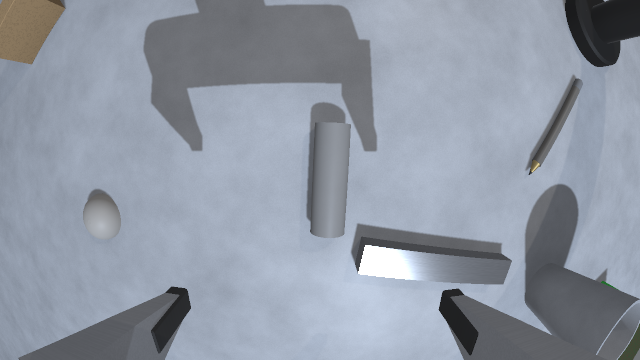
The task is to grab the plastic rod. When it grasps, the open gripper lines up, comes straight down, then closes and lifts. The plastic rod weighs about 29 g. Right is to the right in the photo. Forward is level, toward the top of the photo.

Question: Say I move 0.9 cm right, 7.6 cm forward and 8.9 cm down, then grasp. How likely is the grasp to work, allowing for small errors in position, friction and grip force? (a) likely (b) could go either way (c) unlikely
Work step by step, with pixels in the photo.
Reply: Open fingertips: (248, 125) and (407, 128)
Their height above the table: 1.1 cm
Way in: clear.
The fingers overlap it by 1.3 cm from their tips.
Width at the pads: 2.3 cm
Once gripped, the pads press on it head-on.
Weight: about 29 g
Center of mass: (330, 179), 3.6 cm horizontally from the middle of where it's gripped
The pads can hold that.
Answer: a
